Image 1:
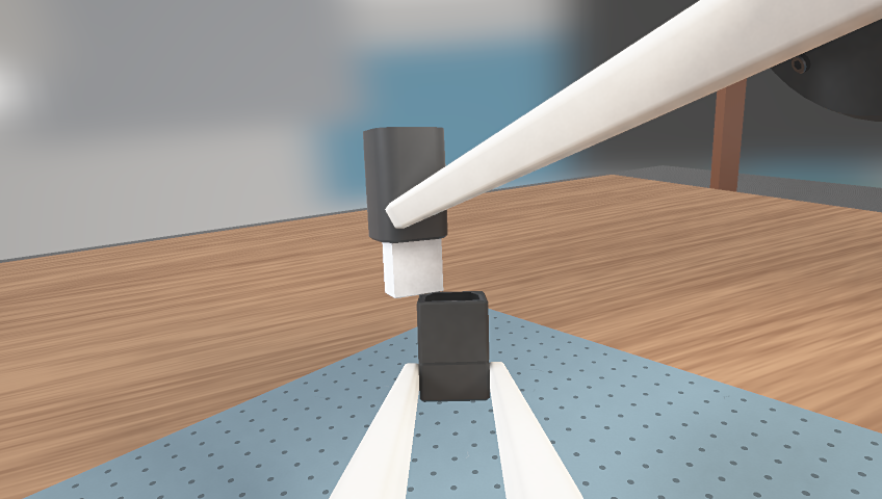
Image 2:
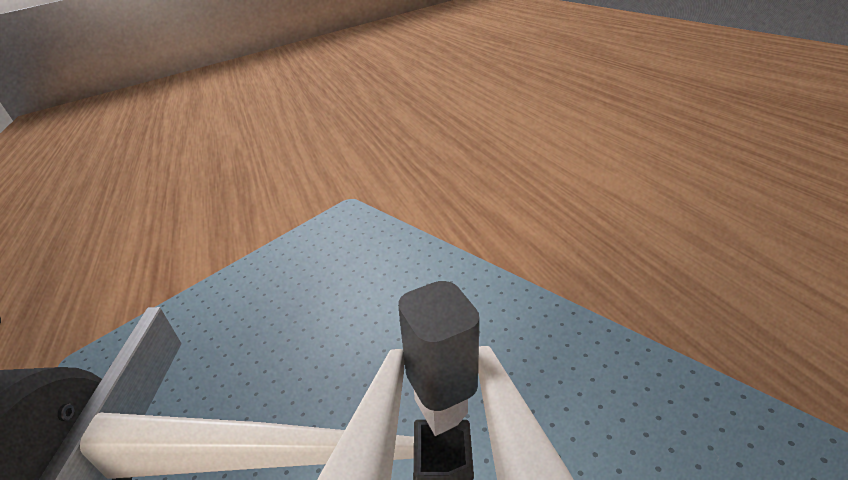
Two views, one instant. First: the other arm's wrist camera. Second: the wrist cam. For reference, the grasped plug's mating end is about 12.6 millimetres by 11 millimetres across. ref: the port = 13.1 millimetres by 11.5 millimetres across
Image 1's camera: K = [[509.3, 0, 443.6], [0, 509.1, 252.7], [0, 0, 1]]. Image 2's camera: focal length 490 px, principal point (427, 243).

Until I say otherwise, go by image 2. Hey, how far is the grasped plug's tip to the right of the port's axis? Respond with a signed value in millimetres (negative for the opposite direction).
-0.7
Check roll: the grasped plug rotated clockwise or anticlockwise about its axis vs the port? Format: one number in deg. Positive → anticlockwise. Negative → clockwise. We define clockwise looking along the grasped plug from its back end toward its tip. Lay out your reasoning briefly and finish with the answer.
Across its tip, its midline runs from (424, 417) to (460, 401)
Matched to the port, that would run from (422, 410) to (462, 408)
So it's rolled about 26° anticlockwise
So: +26
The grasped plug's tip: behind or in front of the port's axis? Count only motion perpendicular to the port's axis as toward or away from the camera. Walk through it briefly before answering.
Image 2: tip at (442, 409), port at (442, 447)
Image 1: tip at (410, 290), port at (452, 296)
Let g be the gap along the axis, d the offset away from image 2's camera, and s the offset to the right in image 2
s ≈ -0.7 mm
In image 2 it looks 9.6 mm out along the axis: 0.49 g + 0.87 d = 9.6
In image 1 it looks 1.7 mm out along the axis: 0.98 g + 0.02 d + 0.18 s = 1.7
Solving: g = 1.7 mm, d = 10.1 mm
So: Behind
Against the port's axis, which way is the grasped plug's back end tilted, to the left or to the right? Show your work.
Tip at (442, 409)
30 mm back along its center line: (439, 335)
If it were straight, that would be at (447, 336)
The difference has a component of 8.2 px to the left
At about 4.21 px/mm, that's 8.2 / 4.21 = 1.9 mm
Its back end leans asin(1.9 / 30) = 4° that way, so its tip points to the right
So: Left
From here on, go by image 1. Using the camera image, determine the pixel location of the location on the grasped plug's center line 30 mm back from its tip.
(404, 167)
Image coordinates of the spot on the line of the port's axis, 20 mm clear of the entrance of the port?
(450, 215)
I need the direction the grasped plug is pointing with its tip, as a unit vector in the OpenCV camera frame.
[0.04, 0.99, 0.16]
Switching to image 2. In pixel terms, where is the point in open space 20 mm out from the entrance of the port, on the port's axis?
(446, 402)
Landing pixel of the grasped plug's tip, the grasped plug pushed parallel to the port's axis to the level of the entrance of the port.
(442, 412)
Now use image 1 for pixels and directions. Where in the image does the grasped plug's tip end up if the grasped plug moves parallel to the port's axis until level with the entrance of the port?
(411, 297)
